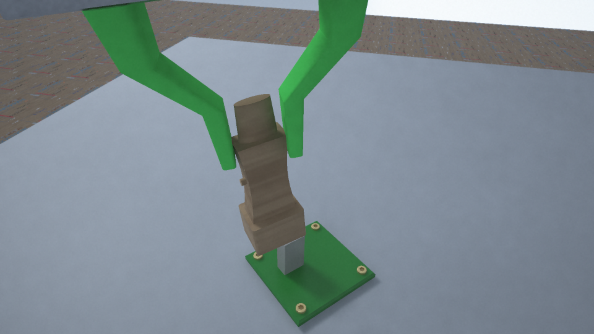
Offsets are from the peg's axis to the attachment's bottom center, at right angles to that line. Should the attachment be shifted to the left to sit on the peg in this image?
No
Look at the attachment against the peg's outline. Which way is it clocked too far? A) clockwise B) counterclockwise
A
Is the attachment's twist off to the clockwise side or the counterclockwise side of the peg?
clockwise
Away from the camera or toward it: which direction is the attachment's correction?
Away from the camera.
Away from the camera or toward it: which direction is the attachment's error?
Toward the camera.
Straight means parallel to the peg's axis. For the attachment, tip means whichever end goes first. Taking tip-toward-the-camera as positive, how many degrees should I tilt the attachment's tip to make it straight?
4 degrees
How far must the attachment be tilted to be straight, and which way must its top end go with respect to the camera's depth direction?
4 degrees, top end away from the camera
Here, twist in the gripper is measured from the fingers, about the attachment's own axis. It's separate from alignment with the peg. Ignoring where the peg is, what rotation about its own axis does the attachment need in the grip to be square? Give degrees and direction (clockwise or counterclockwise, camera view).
16° clockwise
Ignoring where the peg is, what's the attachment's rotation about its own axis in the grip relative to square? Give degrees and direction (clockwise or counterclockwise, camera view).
16° counterclockwise
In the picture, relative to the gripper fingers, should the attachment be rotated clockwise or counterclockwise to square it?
It should be rotated clockwise.
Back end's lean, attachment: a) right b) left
b
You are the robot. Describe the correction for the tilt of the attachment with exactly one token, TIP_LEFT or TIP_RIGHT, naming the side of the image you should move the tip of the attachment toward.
TIP_LEFT
